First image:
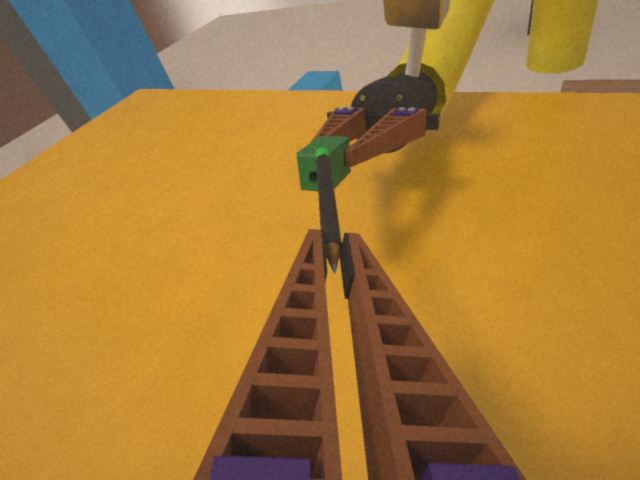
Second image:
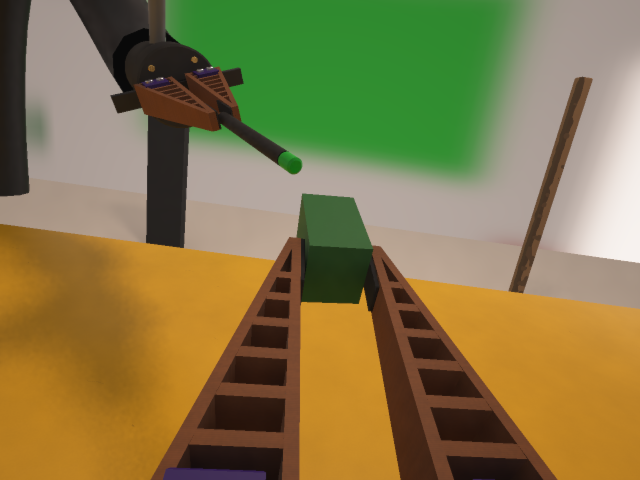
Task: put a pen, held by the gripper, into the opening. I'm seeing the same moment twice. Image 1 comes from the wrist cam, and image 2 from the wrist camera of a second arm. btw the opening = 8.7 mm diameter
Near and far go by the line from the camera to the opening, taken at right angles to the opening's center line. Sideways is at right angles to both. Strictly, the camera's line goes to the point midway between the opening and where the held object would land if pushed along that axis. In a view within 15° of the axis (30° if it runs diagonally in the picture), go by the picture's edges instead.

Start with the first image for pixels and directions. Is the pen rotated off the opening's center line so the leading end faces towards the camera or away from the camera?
away
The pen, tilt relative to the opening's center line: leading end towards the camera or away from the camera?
away
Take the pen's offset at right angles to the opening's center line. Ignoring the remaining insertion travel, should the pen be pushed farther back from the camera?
Yes.
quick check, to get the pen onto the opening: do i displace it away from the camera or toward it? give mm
away from the camera, 22.9 mm
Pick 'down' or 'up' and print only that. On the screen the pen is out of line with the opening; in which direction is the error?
up
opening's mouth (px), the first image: (314, 177)
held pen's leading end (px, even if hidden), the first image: (322, 153)
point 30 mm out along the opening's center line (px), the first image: (294, 196)
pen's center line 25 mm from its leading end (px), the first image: (324, 171)
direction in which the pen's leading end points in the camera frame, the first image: [-0.03, -0.57, 0.82]
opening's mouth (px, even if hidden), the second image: (320, 223)
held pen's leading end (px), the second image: (295, 166)
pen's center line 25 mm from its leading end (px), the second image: (271, 150)
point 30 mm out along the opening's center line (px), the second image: (313, 193)
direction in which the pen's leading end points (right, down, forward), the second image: [0.52, 0.46, -0.72]
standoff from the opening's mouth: 12.5 mm
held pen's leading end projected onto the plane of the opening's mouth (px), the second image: (297, 178)
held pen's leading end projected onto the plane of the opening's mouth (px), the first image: (330, 146)
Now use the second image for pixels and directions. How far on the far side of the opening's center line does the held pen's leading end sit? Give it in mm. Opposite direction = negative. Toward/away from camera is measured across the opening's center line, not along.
-23.6
